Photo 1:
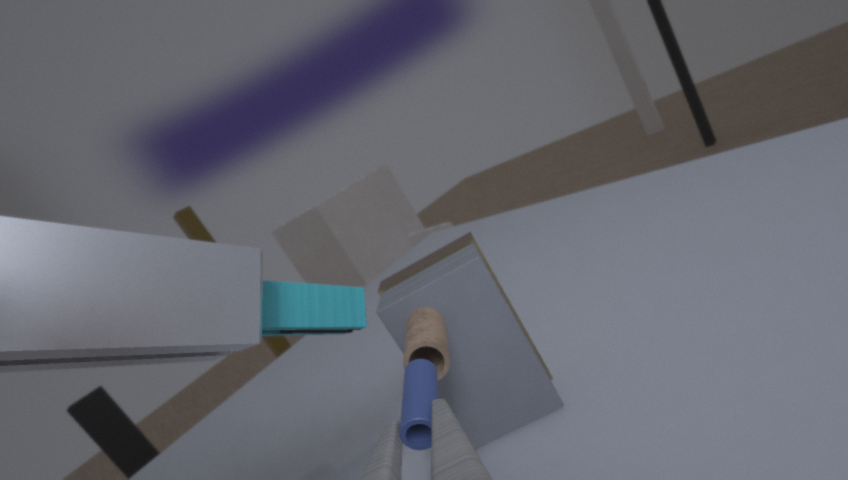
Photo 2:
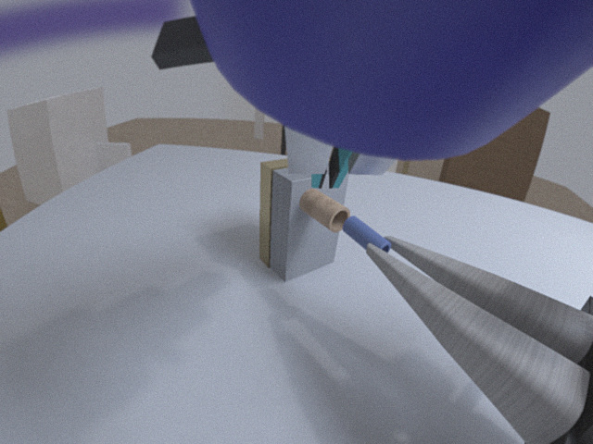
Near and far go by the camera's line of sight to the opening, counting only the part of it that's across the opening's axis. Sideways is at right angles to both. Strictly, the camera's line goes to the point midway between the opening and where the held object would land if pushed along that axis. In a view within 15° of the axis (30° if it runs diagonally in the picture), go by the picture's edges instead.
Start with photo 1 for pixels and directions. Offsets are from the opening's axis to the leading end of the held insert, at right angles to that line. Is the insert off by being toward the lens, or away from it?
Toward the lens, 1 mm.
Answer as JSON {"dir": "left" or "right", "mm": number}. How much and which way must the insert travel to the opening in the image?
{"dir": "right", "mm": 2}
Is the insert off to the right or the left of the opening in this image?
The left
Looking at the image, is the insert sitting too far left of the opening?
Yes
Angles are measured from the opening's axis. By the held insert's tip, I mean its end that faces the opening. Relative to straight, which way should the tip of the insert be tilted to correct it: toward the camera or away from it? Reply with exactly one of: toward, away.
away
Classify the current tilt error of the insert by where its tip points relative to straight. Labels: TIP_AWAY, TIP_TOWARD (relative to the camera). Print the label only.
TIP_TOWARD
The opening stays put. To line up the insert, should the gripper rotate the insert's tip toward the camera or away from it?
Rotate the tip 4.2° away from the camera.
